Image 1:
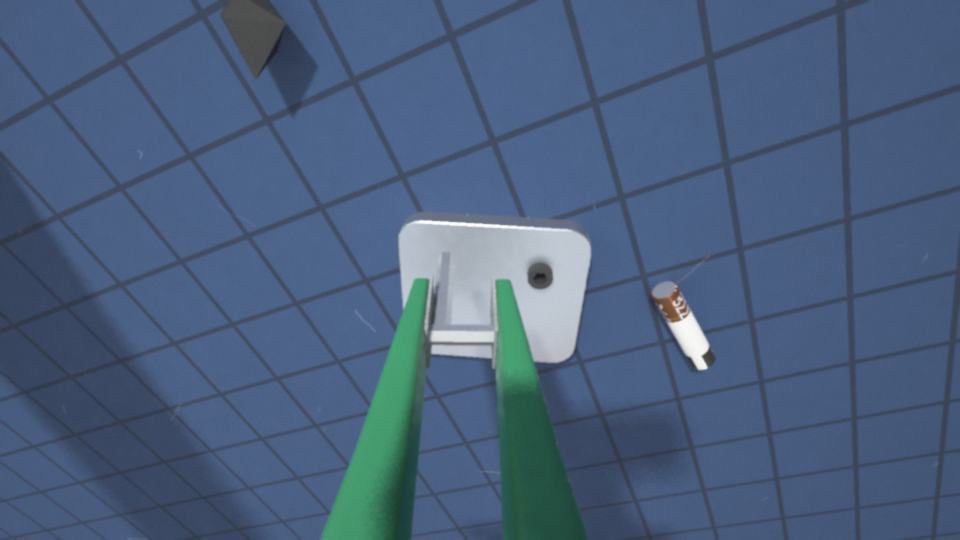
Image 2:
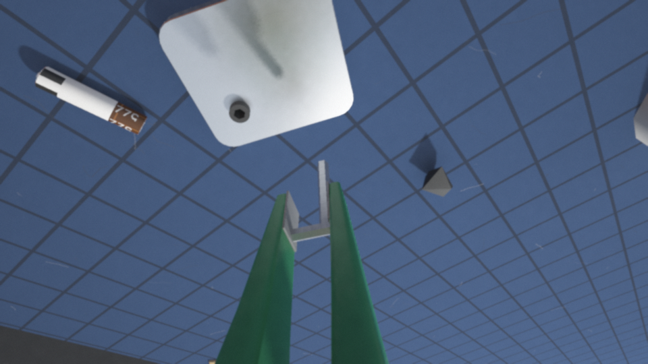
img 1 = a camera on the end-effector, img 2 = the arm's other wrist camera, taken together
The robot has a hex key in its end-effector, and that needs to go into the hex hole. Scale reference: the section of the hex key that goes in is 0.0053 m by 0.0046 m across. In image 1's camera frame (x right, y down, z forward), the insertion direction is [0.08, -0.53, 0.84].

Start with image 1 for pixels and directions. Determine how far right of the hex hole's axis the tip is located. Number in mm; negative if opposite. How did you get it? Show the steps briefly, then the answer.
Tip at (446, 257), hex hole at (540, 278)
Gap along the axis ≈ 27.2 mm
Pushed straight in, it lands at (456, 220)
Its miss has a component of 88.3 px left
Scale that way ≈ 2.63 px/mm
Offset = 88.3 / 2.63 = 33.6 mm
So: -33.6
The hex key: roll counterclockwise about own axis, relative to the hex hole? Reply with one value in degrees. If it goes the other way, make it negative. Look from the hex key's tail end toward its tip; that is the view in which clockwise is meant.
0
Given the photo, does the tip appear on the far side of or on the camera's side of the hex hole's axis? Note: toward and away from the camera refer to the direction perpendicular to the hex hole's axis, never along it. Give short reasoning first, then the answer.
Image 1: tip at (446, 257), hex hole at (540, 278)
Image 2: tip at (322, 163), hex hole at (239, 114)
Let g be the gap along the axis, d the offset away from image 1's camera, and s the offset to the right in image 1
s ≈ -33.6 mm
In image 1 it looks -8.4 mm out along the axis: 0.54 g + 0.83 d + 0.14 s = -8.4
In image 2 it looks 15.7 mm out along the axis: 0.5 g - 0.75 d + 0.44 s = 15.7
Solving: g = 27.5 mm, d = -22.3 mm
So: Camera's side
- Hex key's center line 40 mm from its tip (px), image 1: (439, 337)
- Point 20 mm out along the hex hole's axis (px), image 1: (541, 309)
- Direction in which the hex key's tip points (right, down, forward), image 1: [-0.01, -0.53, 0.85]
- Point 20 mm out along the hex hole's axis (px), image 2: (236, 136)
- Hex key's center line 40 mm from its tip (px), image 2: (326, 231)
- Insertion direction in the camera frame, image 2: [-0.12, -0.66, 0.74]
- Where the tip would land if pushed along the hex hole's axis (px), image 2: (316, 132)
